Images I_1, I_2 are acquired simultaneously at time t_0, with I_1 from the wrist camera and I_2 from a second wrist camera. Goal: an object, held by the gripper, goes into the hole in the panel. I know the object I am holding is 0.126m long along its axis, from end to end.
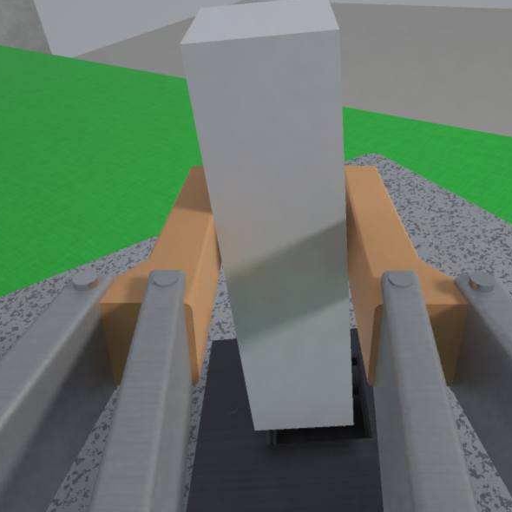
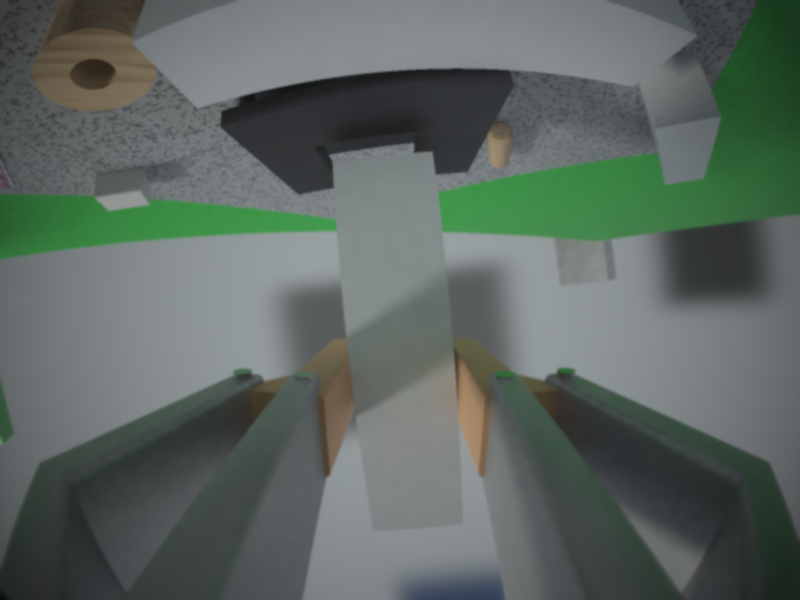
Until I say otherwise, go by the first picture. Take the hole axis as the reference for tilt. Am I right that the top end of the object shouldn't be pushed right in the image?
Yes
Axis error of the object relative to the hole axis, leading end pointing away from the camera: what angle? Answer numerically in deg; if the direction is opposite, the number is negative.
+1
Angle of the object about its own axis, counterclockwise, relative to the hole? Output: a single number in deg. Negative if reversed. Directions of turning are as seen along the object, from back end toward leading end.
0
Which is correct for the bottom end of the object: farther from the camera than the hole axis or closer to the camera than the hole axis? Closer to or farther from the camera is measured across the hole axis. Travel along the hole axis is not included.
Closer
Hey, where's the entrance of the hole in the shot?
(315, 396)
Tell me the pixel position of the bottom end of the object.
(302, 385)
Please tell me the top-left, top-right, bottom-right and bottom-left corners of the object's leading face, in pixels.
(258, 351), (343, 346), (353, 424), (254, 430)
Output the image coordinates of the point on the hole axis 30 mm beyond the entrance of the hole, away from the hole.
(307, 335)
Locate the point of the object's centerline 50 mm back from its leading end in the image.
(290, 275)
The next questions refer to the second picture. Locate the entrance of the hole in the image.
(371, 157)
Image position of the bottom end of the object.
(385, 173)
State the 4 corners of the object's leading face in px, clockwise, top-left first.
(332, 162), (432, 151), (426, 182), (348, 190)
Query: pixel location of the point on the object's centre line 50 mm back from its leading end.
(398, 312)
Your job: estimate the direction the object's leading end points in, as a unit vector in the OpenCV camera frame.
[-0.09, -1.00, -0.01]
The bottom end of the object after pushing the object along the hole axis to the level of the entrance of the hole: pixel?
(382, 154)
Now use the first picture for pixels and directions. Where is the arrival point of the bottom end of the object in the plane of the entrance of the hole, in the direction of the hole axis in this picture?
(304, 399)
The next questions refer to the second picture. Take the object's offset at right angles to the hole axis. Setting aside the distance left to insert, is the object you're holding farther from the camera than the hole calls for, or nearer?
Nearer
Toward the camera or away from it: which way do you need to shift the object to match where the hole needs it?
Away
